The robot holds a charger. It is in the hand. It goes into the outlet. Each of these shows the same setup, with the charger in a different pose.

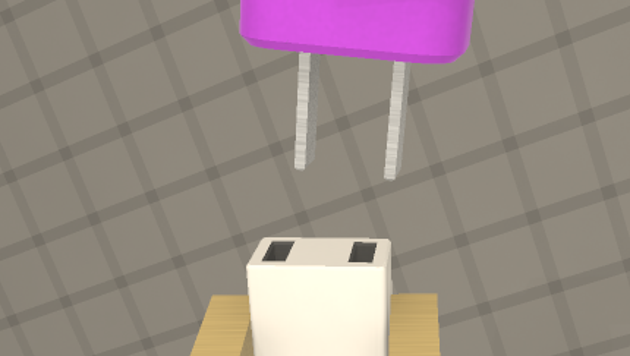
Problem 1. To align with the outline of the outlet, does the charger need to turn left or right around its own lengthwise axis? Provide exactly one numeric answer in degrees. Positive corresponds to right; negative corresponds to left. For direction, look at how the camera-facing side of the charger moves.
4
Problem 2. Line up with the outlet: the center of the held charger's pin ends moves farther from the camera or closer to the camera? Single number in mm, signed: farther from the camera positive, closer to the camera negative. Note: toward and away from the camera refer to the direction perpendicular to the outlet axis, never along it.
1
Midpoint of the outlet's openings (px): (320, 251)

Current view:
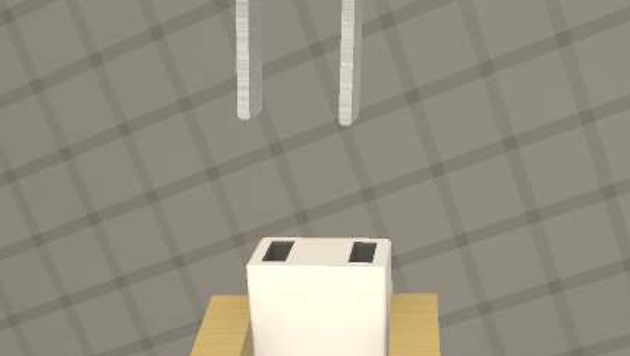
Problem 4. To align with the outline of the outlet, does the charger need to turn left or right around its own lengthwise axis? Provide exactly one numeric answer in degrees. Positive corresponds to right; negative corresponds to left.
3
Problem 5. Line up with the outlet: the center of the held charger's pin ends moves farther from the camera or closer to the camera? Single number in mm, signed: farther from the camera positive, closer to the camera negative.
12
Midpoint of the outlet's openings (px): (320, 251)
